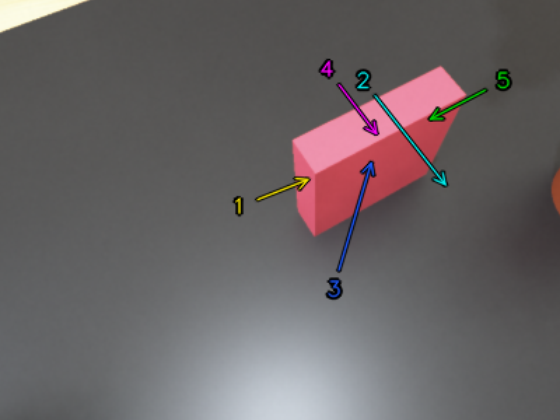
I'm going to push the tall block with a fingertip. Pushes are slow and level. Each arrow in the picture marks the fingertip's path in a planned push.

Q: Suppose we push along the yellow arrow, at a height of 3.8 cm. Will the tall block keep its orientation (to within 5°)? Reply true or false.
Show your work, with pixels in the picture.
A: The push goes from (257, 199) to (307, 179).
In the picture, it goes mostly right.
The center of mass is at (371, 160). Projected to the push's height, it's at (373, 153).
The push's line passes through the center of mass.
Pushing right, through the center of mass, slides it with almost no turn.
Answer: true
